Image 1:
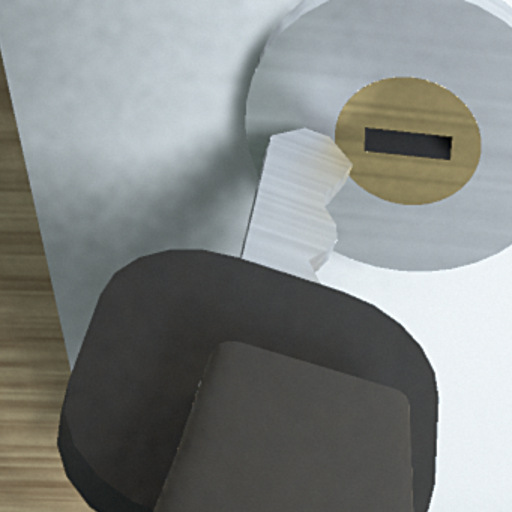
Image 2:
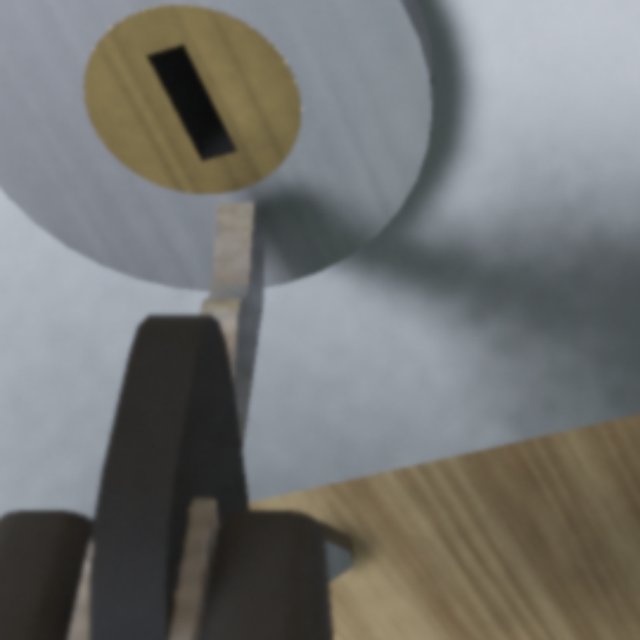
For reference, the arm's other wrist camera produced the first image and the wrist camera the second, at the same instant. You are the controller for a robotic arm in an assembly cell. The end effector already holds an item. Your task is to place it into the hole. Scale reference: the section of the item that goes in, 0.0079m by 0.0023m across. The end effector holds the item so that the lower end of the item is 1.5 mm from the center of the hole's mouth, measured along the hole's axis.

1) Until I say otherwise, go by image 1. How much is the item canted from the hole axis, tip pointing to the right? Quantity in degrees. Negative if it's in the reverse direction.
-2
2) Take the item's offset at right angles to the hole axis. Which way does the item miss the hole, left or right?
left
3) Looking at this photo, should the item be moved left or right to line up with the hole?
It should be moved right.
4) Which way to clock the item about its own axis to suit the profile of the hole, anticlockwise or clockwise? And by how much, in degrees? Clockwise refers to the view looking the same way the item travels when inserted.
Anticlockwise, 18°
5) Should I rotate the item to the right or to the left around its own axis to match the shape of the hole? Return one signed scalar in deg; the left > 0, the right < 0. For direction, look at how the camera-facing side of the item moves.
18
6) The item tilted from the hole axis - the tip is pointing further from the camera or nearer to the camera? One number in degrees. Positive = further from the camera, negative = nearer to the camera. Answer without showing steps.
-1
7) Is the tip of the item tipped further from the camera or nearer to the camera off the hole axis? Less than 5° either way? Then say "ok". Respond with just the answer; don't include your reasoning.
ok
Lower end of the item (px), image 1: (313, 142)
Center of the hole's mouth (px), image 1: (408, 143)
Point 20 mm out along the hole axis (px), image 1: (387, 274)
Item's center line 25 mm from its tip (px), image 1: (279, 321)
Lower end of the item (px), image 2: (245, 224)
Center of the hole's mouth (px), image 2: (193, 104)
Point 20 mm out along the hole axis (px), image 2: (150, 304)
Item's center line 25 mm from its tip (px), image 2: (204, 478)
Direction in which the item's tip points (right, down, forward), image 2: [0.00, -0.72, 0.69]
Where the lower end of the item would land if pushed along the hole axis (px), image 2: (248, 211)
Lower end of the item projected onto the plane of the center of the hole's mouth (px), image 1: (315, 133)
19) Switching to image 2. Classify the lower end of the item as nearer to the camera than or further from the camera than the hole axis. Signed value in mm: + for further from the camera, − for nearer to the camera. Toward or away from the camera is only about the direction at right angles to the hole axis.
7.3
